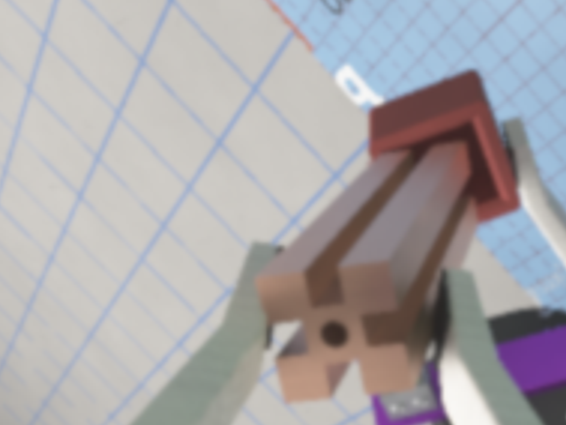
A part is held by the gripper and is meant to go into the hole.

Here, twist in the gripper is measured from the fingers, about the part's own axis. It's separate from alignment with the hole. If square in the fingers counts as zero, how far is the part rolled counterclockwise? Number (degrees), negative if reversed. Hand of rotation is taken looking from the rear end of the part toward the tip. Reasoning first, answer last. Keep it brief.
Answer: Across its tip, its midline runs from [388, 196] to [471, 184]
Square in the fingers, that would run from [387, 182] to [471, 198]
So it's rolled about 20° counterclockwise
Answer: +20
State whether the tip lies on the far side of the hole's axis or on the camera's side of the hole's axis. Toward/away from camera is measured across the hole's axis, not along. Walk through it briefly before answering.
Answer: Tip at [429, 190], hole at [446, 177]
Gap along the axis ≈ 11.3 mm
Pushed straight in, it lands at [427, 170]
Its miss has a component of 9.6 px towards the camera
Scale that way ≈ 3.79 px/mm
Offset = 9.6 / 3.79 = 2.5 mm
Answer: camera's side
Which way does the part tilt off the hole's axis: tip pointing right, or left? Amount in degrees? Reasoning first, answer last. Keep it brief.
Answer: Tip at [429, 190]
50 mm back along its center line: [392, 246]
If it were straight, that would be at [440, 303]
The difference has a component of 40.1 px left
At about 5.21 px/mm, that's 40.1 / 5.21 = 7.7 mm
Its rear end leans asin(7.7 / 50) = 9° that way, so its tip points right
Answer: right, 9°
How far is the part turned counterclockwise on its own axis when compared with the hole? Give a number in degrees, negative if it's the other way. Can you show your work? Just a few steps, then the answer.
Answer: Across its tip, its midline runs from [388, 196] to [471, 184]
Matched to the hole, that would run from [390, 203] to [469, 177]
So it's rolled about 10° clockwise
Answer: -10
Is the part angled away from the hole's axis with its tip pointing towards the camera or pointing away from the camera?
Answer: away
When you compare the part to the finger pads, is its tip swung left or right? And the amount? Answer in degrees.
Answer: right, 13°
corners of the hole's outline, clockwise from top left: [388, 154], [473, 122], [502, 200], [420, 229]
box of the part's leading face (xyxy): [380, 141, 478, 237]
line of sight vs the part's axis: 15°
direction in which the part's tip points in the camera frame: [0.15, -0.38, 0.91]
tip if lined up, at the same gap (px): [448, 198]
